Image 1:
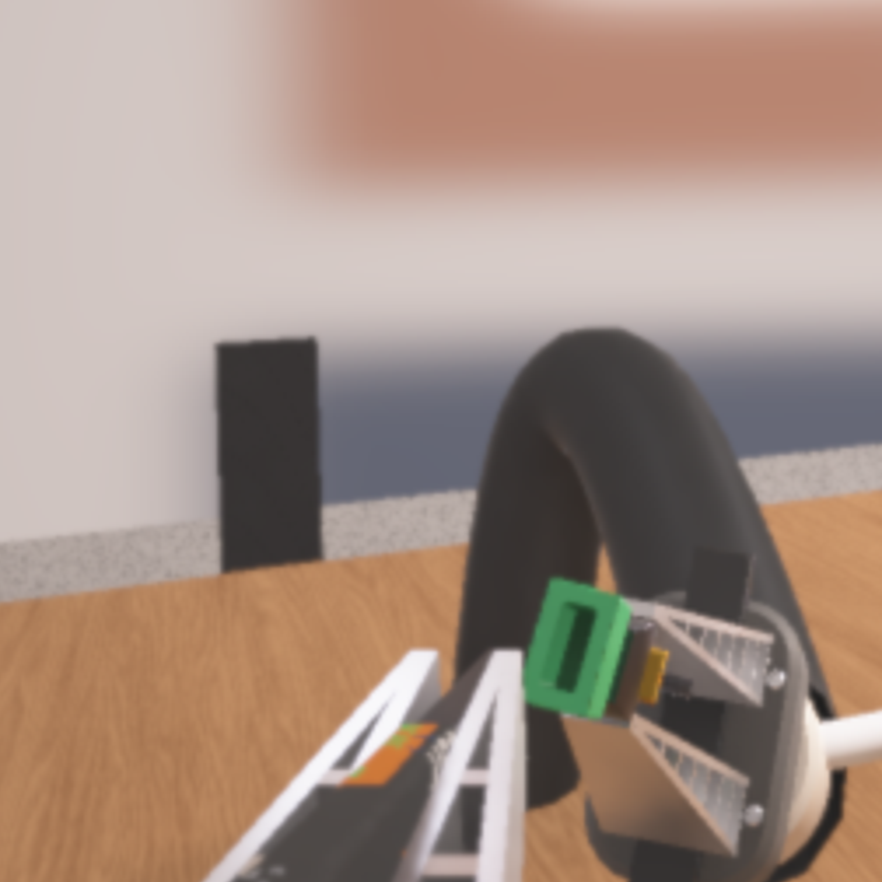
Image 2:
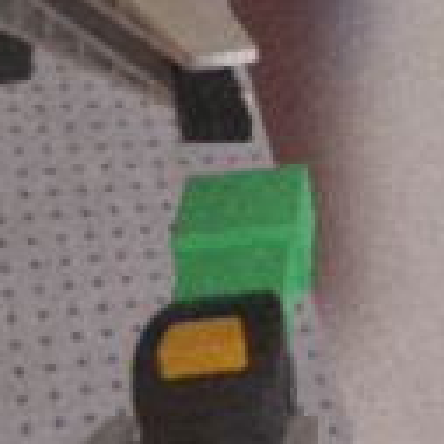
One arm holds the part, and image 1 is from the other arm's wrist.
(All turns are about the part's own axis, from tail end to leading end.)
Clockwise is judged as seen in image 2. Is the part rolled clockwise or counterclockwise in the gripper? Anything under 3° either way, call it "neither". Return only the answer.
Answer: Counterclockwise
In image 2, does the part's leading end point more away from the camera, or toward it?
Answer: Away
